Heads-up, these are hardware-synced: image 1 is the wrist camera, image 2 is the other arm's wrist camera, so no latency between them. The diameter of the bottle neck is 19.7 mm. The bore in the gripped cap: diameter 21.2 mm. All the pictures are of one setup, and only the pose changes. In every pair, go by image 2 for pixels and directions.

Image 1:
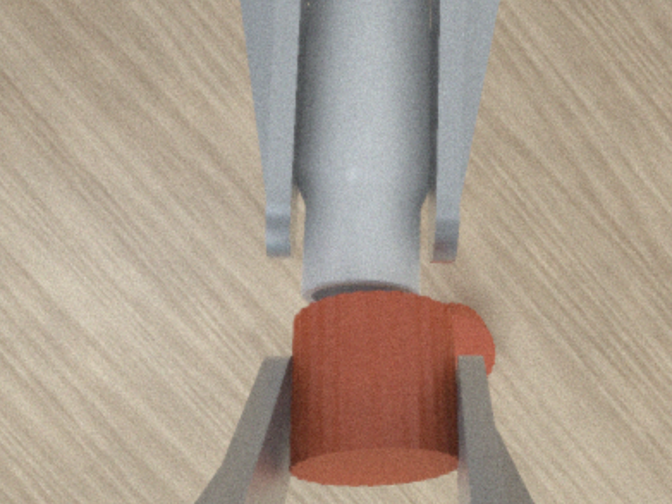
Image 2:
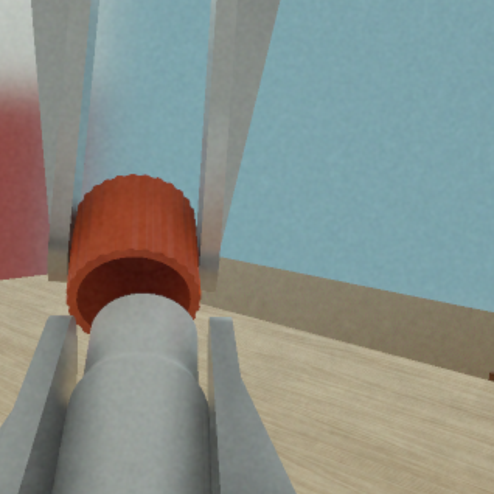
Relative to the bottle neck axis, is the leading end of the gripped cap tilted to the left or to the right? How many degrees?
right, 3 degrees

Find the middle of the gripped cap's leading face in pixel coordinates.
(133, 300)

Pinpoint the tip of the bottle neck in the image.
(144, 336)

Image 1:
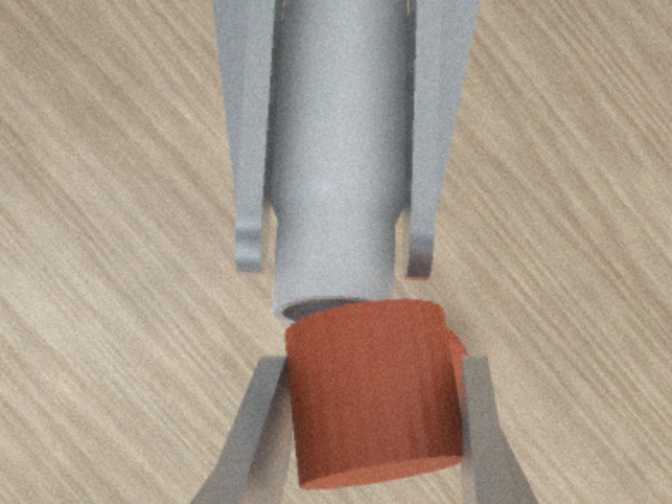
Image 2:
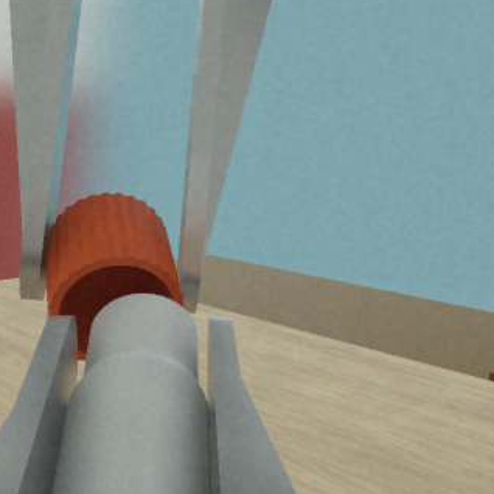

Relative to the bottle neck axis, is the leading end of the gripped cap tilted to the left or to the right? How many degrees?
right, 9 degrees

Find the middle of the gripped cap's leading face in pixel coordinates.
(116, 313)

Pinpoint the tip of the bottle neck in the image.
(144, 336)

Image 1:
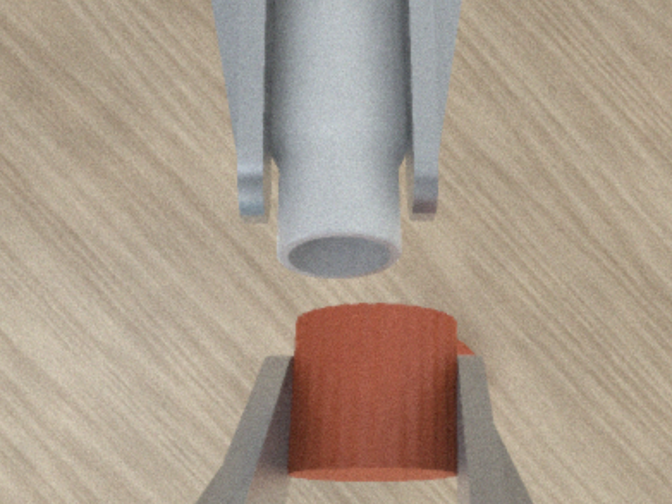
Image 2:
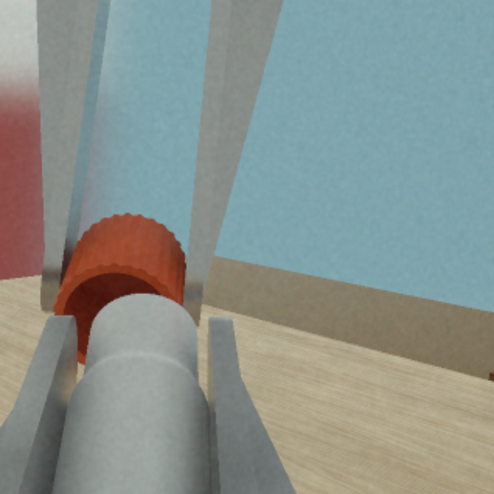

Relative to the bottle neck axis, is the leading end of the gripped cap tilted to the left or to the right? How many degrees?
left, 3 degrees

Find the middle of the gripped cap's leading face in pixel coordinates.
(116, 321)

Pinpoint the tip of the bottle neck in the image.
(144, 336)

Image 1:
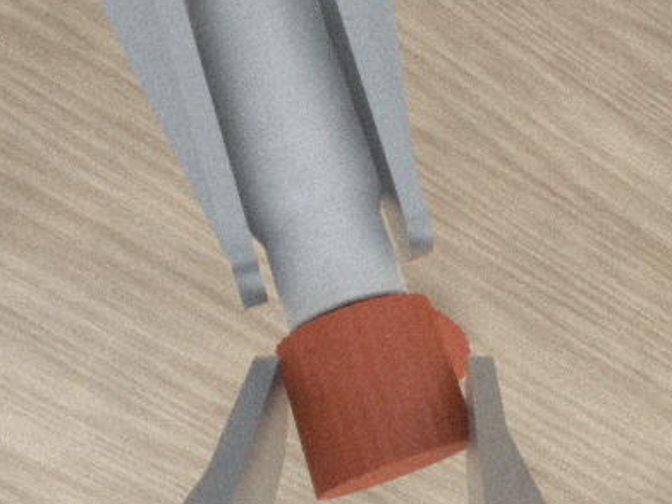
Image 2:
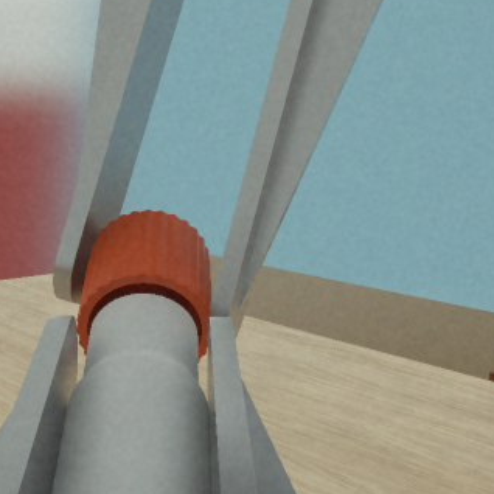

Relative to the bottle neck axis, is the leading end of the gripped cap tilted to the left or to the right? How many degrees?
0 degrees

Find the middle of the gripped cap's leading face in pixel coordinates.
(144, 330)

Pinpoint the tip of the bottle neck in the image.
(144, 336)

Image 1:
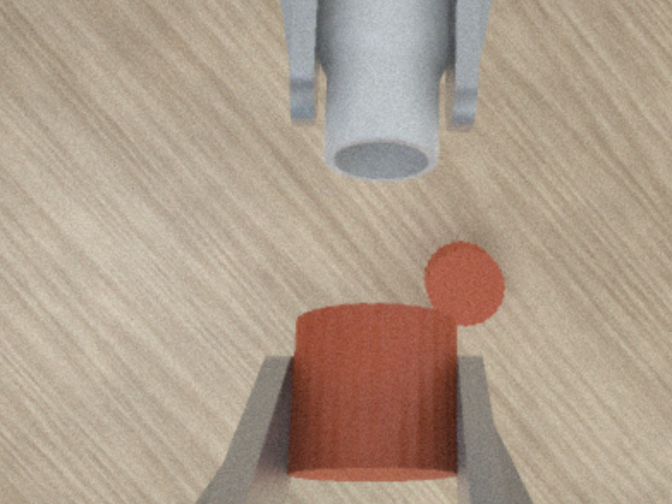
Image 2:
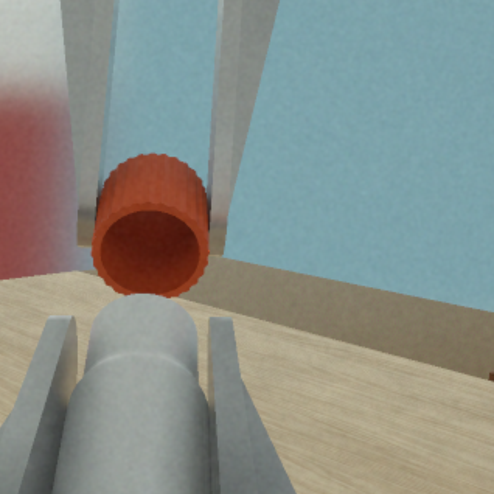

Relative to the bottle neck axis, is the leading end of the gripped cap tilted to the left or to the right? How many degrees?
0 degrees

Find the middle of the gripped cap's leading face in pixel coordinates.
(150, 253)

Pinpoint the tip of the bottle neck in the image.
(144, 336)
